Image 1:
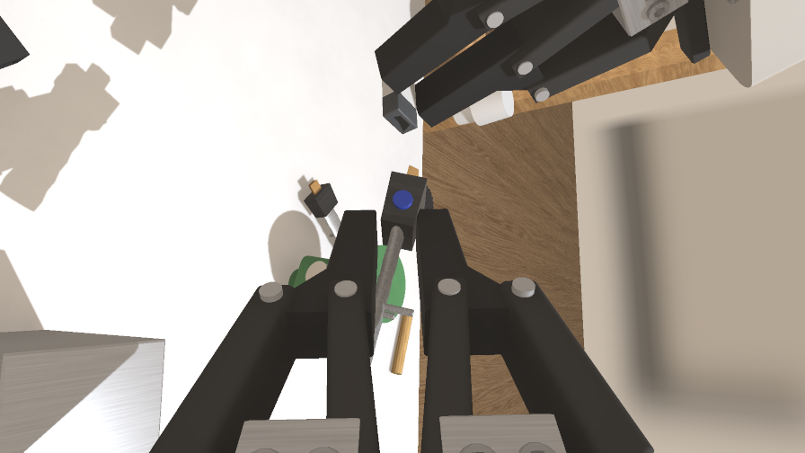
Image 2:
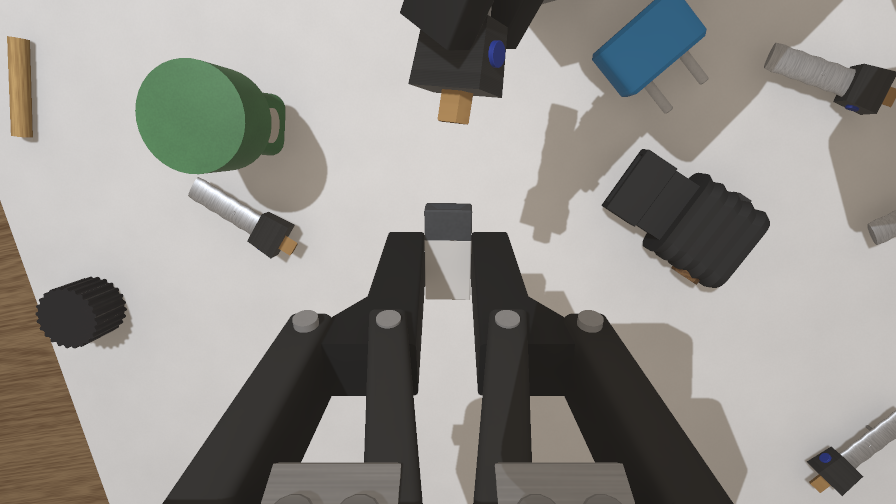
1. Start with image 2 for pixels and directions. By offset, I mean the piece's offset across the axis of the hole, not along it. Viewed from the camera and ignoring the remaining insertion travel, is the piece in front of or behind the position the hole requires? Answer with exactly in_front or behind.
in_front

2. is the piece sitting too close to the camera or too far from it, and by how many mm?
too close to the camera, 4.1 mm

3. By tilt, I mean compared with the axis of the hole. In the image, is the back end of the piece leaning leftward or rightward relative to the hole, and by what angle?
Rightward, 9°

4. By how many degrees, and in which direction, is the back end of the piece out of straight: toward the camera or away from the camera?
13°, away from the camera

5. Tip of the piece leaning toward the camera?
Yes
